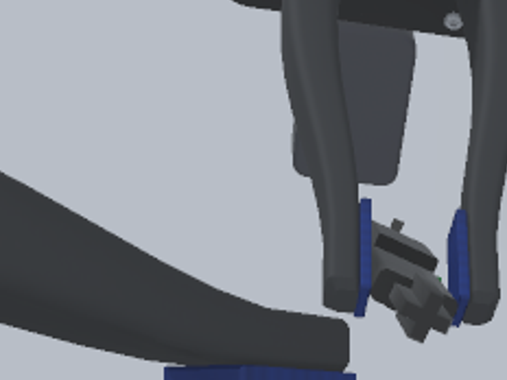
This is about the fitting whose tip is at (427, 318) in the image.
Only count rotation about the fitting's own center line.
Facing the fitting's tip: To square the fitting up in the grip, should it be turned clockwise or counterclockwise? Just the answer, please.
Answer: Counterclockwise
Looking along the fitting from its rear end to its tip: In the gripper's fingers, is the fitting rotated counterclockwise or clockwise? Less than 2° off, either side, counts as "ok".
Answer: Counterclockwise
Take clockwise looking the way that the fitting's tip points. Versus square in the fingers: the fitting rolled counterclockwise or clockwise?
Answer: Counterclockwise
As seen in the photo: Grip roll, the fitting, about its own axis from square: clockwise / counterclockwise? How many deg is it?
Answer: Clockwise, 19°
